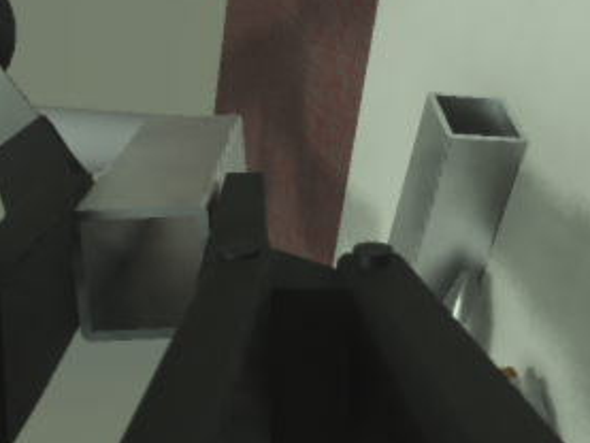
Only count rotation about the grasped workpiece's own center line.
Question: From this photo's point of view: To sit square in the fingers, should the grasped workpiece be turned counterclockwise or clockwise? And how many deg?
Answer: Clockwise, 3.7°
